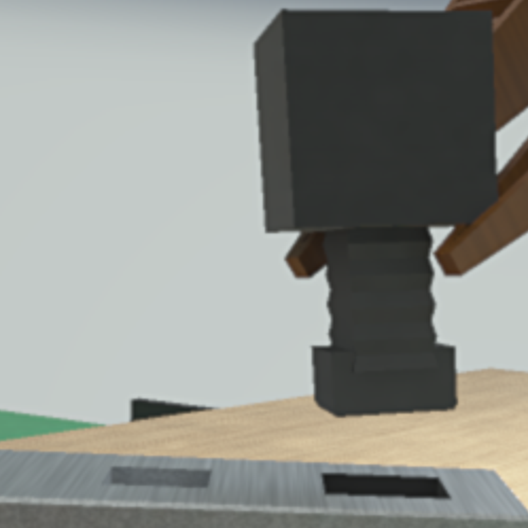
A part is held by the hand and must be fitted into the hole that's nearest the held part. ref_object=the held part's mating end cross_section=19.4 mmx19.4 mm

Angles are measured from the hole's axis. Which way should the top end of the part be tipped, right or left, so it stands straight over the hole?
It should be tipped right.

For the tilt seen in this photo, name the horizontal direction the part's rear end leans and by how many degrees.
Left, 5°

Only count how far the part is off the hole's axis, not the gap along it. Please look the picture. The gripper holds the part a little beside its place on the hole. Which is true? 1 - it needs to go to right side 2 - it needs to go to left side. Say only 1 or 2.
1

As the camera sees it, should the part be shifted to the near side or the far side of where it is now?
the near side

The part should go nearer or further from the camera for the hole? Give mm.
Nearer, 3 mm.

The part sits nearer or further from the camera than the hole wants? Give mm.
Further, 3 mm.
